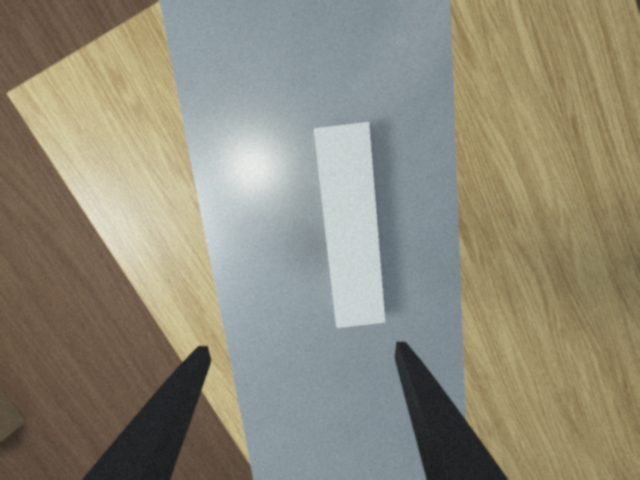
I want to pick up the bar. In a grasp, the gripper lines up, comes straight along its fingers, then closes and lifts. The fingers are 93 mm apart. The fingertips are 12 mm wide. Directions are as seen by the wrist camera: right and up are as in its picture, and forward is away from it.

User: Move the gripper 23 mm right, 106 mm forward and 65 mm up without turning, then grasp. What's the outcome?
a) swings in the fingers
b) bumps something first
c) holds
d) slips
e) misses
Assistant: e

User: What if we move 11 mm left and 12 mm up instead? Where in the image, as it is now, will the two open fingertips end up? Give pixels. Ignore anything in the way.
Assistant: (187, 327) and (372, 324)

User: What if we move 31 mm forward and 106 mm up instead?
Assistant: (228, 157) and (382, 154)
